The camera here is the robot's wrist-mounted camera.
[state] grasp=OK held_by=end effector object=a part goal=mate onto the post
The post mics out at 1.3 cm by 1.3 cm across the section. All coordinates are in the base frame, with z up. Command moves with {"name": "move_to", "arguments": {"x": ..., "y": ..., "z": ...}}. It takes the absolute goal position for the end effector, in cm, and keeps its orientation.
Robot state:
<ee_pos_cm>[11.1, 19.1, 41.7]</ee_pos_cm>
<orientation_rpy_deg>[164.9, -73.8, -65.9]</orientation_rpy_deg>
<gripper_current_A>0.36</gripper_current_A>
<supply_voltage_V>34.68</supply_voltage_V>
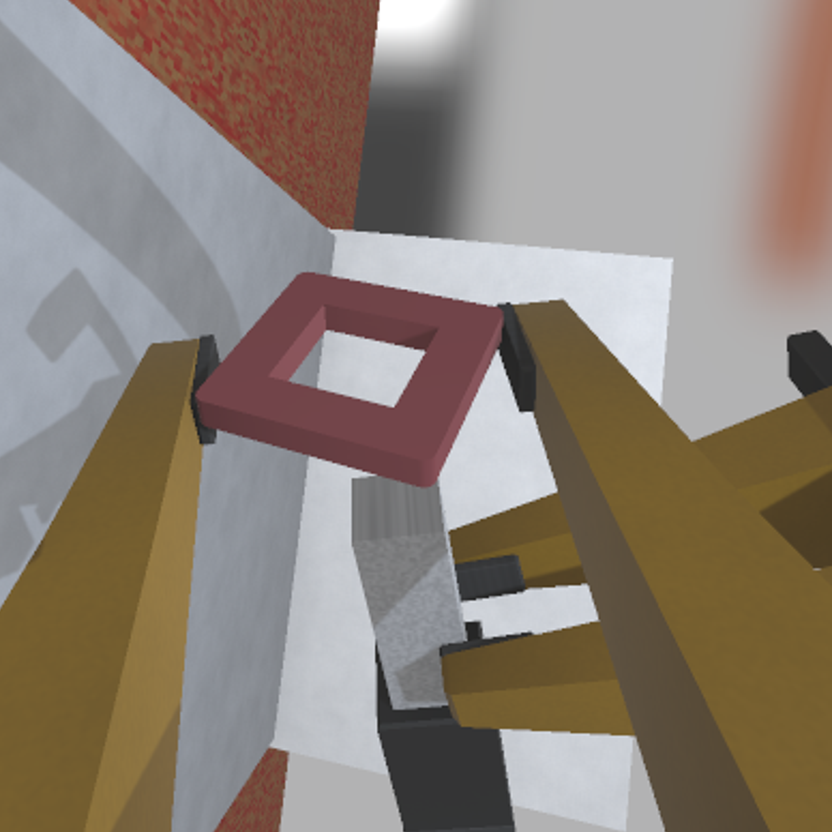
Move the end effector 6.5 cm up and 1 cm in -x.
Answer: {"name": "move_to", "arguments": {"x": 10.1, "y": 19.1, "z": 48.2}}
